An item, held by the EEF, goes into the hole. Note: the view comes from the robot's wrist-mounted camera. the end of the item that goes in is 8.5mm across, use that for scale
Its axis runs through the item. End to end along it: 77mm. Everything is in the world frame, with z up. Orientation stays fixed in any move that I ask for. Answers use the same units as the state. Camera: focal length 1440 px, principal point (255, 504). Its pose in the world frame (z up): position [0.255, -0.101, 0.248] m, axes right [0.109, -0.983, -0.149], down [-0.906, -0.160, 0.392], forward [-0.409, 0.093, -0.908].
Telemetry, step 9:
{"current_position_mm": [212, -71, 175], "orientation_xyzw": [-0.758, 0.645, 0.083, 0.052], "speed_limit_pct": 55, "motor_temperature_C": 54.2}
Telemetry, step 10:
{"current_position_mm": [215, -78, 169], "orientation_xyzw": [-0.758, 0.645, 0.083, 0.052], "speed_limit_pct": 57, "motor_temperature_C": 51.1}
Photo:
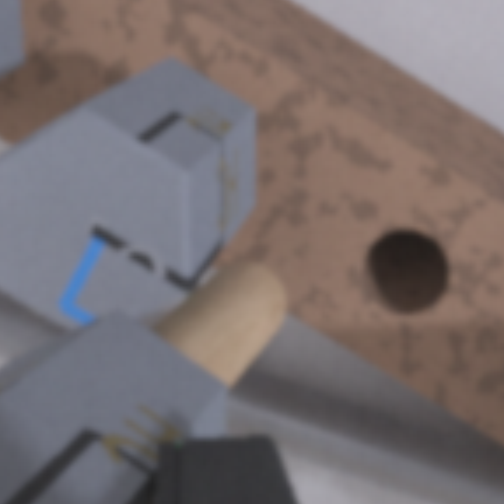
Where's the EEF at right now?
[215, -78, 169]
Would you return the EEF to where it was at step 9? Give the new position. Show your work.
Now at [215, -78, 169]
Move by [-3, 7, 6]
x: 215 - 3 = 212
y: -78 + 7 = -71
z: 169 + 6 = 175
Final answer: [212, -71, 175]
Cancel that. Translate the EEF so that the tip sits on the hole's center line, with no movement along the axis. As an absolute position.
[218, -93, 169]
